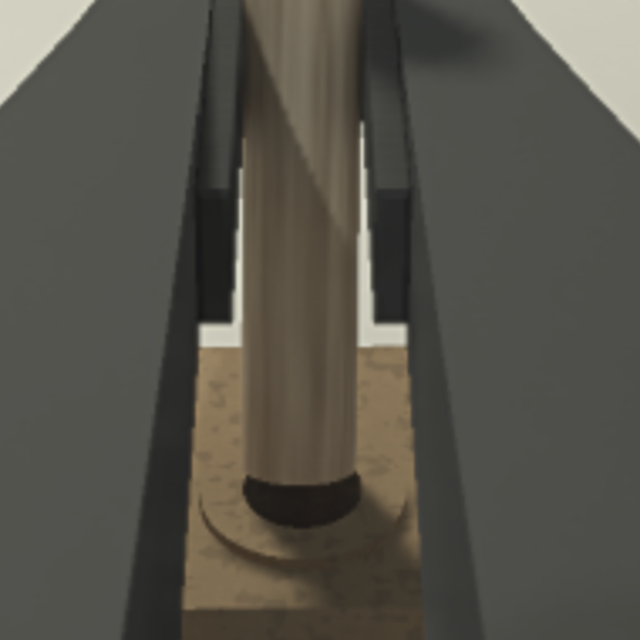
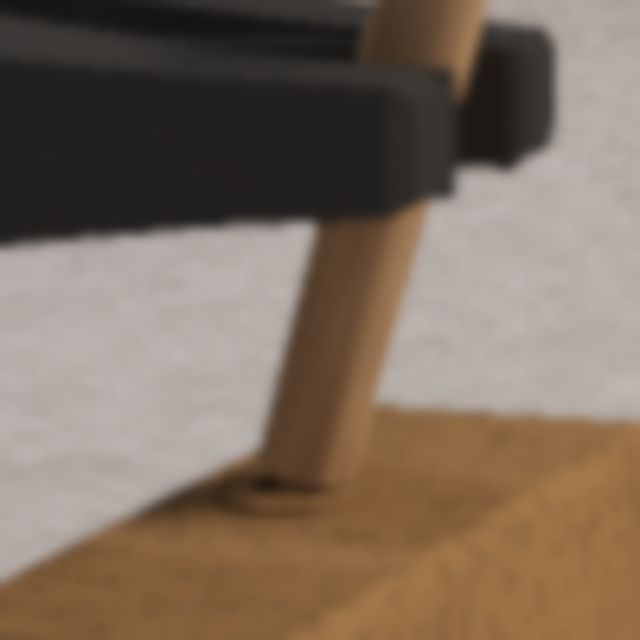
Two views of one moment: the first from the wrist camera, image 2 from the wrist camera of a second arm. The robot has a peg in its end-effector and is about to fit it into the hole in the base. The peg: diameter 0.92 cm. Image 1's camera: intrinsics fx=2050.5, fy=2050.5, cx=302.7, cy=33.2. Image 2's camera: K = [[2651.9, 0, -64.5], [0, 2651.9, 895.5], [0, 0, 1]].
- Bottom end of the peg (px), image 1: [298, 465]
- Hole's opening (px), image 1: [302, 487]
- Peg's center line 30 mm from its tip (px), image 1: [302, 94]
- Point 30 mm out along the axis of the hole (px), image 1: [301, 168]
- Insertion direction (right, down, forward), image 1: [0.00, 0.88, 0.47]
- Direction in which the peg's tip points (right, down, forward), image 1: [-0.01, 0.99, 0.12]
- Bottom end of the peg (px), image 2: [305, 462]
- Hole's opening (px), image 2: [299, 481]
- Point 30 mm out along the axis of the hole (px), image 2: [277, 153]
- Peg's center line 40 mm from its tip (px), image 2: [418, 42]
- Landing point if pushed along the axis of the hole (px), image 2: [307, 480]
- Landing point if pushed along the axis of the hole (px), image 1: [298, 482]

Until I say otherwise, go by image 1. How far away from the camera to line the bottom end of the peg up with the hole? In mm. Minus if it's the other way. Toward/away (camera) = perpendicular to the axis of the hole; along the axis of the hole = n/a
-0.6

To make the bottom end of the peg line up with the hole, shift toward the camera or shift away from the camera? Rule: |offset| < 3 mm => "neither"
neither

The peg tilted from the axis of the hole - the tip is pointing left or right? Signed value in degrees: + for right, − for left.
-1

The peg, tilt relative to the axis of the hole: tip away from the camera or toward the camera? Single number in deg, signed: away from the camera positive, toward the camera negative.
-21
